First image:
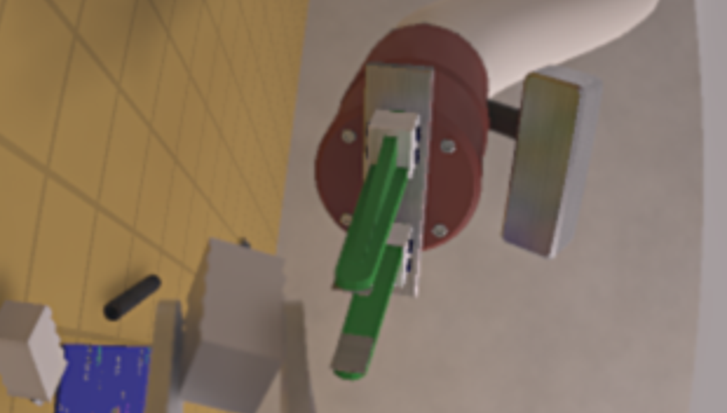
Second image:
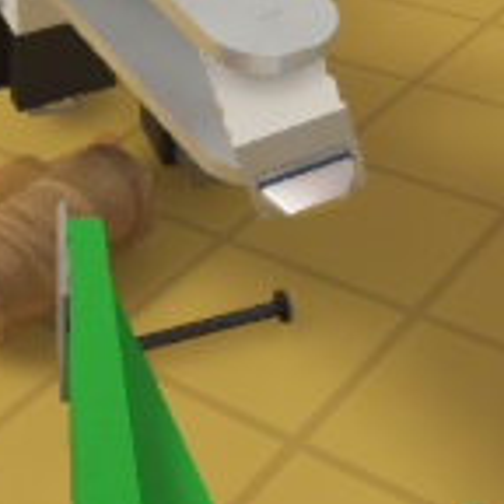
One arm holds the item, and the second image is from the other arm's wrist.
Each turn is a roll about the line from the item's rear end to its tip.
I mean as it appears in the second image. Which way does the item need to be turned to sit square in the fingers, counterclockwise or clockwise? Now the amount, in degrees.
Clockwise, 19°

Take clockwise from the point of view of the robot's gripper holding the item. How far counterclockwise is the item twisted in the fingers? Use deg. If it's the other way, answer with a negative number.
-19
